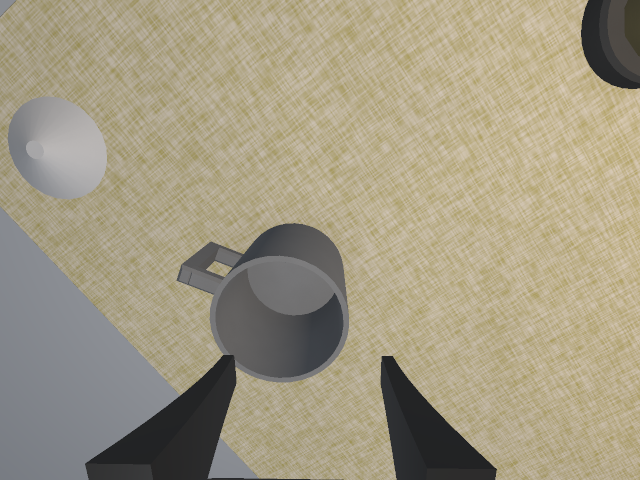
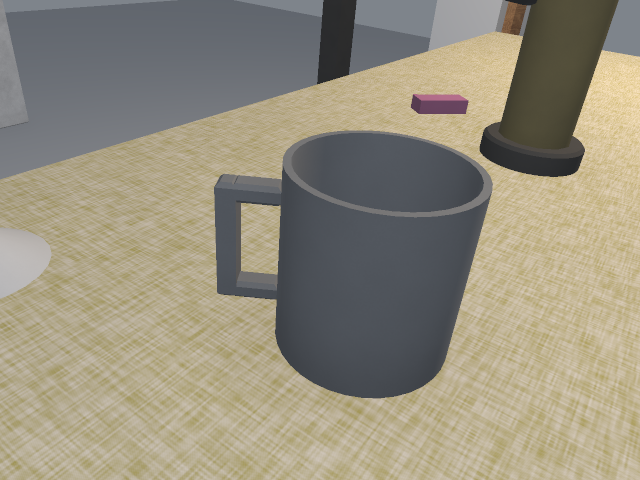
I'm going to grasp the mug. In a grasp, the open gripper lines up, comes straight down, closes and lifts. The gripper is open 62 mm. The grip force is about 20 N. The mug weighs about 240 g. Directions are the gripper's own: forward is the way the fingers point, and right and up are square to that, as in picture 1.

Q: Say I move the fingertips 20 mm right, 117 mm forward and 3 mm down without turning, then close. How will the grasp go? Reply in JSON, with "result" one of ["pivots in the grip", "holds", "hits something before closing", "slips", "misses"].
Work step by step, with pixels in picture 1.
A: Open fingertips: [302, 277] and [385, 276]
Their height above the table: 34 mm
Way in: clear.
The fingers overlap it by 56 mm from their tips.
Width at the pads: 10 mm
Once gripped, the pads press on it about 10° from head-on.
Weight: about 240 g
Center of mass: [281, 286], 46 mm horizontally from the middle of where it's gripped
The pads can hold that.
Answer: {"result": "holds"}
